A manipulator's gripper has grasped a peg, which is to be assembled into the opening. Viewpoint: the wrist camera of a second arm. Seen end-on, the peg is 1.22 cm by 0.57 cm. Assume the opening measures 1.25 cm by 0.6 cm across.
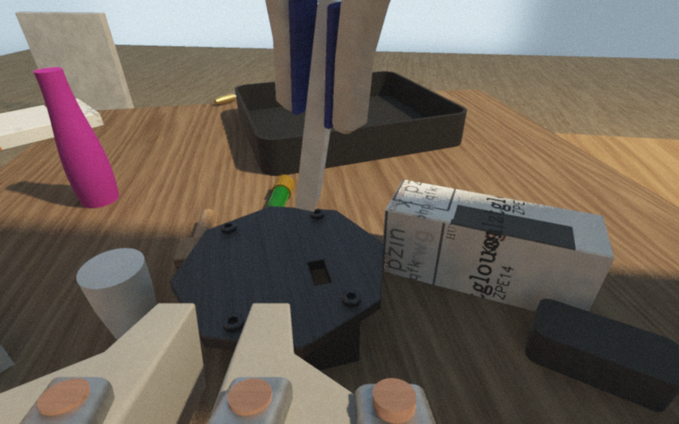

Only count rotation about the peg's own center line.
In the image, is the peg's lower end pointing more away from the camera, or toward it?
away
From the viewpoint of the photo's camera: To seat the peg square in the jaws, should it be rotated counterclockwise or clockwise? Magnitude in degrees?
clockwise, 30°
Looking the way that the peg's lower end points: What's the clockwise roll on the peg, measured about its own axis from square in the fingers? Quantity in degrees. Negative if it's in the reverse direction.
-30
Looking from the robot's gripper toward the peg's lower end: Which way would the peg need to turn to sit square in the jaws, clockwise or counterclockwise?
clockwise
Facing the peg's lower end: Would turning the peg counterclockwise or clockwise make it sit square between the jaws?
counterclockwise
